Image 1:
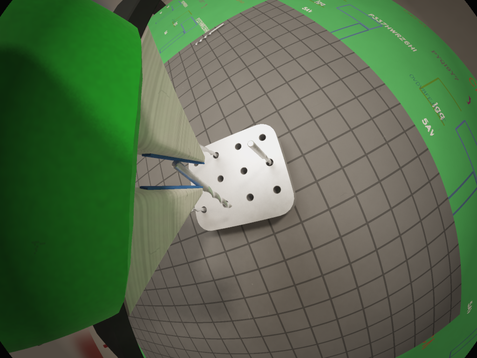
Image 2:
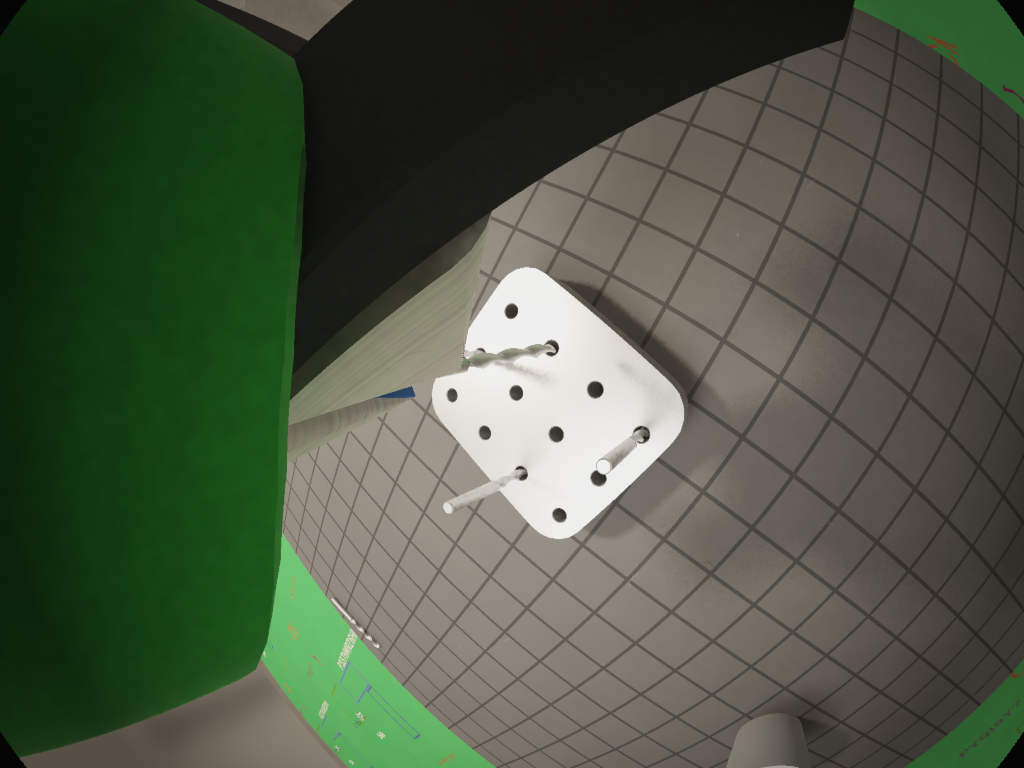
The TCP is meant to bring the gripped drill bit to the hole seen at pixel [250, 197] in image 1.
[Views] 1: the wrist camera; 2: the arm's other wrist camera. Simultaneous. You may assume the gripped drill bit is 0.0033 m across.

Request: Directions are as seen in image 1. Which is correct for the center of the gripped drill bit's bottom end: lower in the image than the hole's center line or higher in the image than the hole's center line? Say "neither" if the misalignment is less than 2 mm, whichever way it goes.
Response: Lower
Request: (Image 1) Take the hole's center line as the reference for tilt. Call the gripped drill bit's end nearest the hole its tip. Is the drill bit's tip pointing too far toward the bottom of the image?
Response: Yes
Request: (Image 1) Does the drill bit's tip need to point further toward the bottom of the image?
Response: No
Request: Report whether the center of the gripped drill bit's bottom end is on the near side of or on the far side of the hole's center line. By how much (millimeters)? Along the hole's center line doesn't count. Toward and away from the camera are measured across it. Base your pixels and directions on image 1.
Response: Far side, 5.1 mm
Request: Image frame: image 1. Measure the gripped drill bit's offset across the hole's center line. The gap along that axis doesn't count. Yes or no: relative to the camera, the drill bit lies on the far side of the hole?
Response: Yes
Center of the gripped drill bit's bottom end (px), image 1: [229, 206]
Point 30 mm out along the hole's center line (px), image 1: [229, 194]
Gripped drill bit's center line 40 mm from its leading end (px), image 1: [189, 175]
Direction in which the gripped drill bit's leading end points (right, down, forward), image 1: [0.35, 0.43, 0.83]
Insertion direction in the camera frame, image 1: [0.39, 0.15, 0.91]
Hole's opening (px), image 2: [551, 348]
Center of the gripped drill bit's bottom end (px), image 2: [551, 348]
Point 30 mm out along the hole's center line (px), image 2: [497, 342]
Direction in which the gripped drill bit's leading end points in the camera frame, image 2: [0.70, -0.18, 0.69]
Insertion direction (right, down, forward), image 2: [0.50, -0.04, 0.86]
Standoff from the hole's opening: 18.6 mm
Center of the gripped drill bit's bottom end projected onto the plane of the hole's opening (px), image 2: [577, 351]
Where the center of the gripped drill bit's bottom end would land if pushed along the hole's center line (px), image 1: [241, 206]
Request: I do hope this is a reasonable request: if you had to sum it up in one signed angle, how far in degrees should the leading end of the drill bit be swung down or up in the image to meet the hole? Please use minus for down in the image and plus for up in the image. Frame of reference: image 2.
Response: -10.0°
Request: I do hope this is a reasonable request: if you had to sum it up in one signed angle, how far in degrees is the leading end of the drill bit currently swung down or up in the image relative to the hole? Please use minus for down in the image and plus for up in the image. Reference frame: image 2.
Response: +10.0°
